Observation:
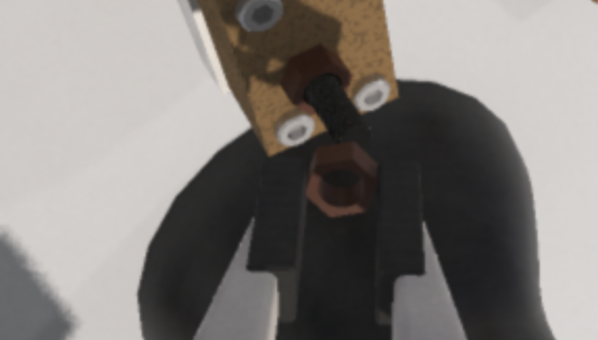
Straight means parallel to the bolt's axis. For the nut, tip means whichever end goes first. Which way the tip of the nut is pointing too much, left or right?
It points too much to the right.
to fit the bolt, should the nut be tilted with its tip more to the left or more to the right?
left
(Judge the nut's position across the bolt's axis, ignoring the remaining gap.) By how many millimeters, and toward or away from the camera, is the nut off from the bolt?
1.7 mm toward the camera.
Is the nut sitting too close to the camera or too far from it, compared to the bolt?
Too close
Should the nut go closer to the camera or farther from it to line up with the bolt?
Farther
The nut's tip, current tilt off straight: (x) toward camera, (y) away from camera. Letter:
y
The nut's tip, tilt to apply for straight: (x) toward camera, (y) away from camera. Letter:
x
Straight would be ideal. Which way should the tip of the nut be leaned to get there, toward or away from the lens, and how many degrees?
Toward the lens, 25.1°
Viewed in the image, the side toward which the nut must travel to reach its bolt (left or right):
Right
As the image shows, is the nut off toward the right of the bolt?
No
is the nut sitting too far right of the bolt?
no
